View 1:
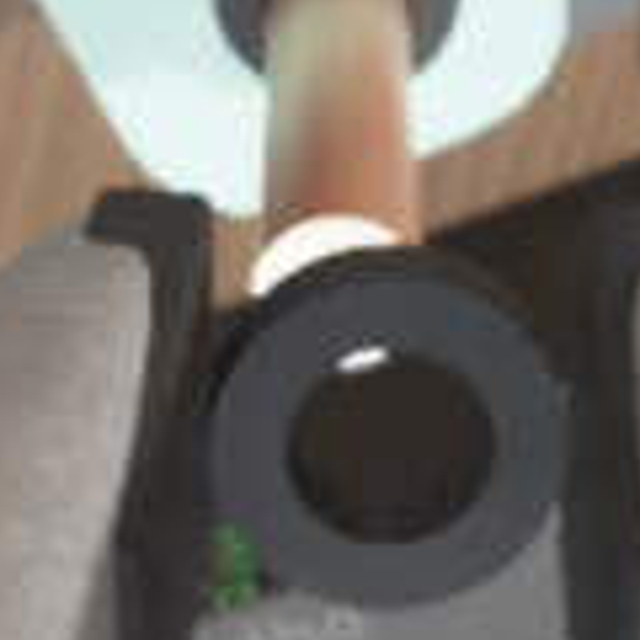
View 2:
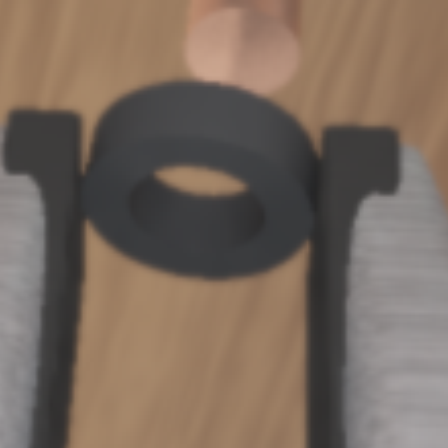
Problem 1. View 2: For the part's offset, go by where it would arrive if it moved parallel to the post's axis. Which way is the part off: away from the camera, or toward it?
away
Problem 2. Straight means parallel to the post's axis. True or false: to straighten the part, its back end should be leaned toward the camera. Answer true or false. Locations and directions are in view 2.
true
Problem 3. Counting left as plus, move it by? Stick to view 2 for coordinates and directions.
-2.2 mm
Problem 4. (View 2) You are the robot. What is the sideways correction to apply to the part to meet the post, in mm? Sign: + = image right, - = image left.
+2.2 mm
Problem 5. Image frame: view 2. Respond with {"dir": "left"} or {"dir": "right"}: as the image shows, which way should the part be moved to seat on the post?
{"dir": "right"}
